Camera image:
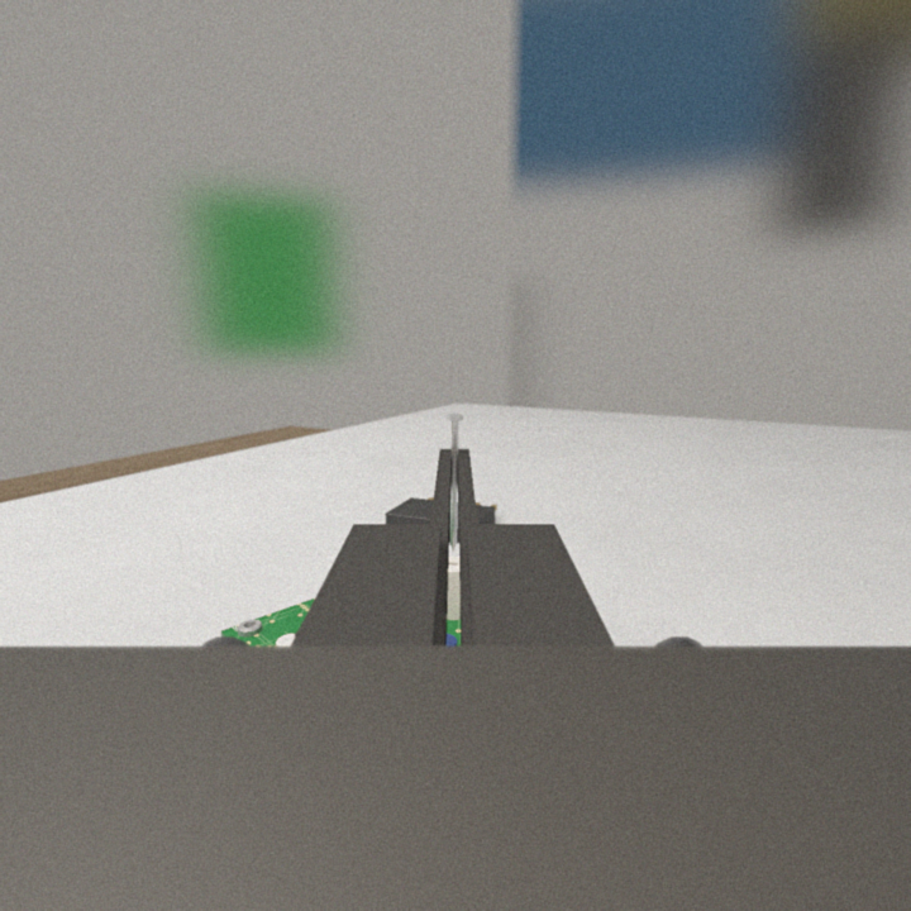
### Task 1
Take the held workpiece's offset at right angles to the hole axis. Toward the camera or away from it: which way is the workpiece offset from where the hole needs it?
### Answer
Away
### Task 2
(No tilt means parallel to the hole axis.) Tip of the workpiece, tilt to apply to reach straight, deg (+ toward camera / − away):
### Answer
7°
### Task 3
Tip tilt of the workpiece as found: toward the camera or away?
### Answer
As found, the tip is tilted 7° away from the camera.
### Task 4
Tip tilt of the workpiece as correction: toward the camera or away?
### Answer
As correction, the tip should be tilted 7° toward the camera.
